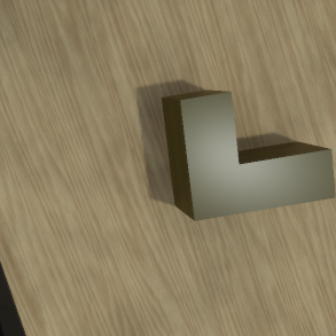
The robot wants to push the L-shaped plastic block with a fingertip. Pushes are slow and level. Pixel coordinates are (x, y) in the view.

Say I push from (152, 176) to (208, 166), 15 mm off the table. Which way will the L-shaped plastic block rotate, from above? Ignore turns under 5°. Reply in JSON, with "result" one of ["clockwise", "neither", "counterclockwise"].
{"result": "neither"}
